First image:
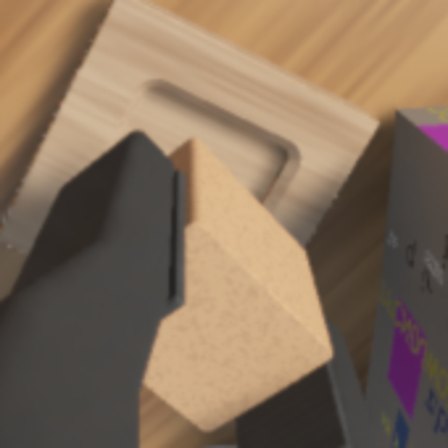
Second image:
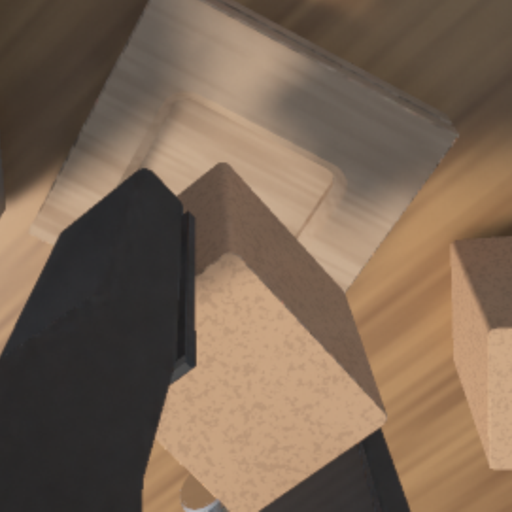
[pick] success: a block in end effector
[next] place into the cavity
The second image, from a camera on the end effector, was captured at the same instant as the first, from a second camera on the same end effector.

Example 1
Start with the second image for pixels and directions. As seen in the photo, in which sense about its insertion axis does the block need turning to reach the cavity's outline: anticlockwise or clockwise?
anticlockwise
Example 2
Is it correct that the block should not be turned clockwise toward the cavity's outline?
Yes
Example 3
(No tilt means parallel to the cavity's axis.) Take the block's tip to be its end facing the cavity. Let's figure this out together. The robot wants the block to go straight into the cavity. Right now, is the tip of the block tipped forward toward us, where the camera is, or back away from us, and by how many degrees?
Back away from us, 5 degrees.
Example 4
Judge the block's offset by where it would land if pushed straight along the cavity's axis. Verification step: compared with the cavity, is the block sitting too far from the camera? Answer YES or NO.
NO
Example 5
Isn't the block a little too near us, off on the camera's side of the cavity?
Yes
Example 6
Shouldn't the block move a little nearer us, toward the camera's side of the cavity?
No
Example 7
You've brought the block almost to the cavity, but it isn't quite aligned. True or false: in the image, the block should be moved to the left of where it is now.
True
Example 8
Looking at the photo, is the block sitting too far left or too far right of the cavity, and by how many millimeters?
Too far right, 1.2 mm
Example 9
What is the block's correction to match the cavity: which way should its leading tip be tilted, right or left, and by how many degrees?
Right, 4 degrees
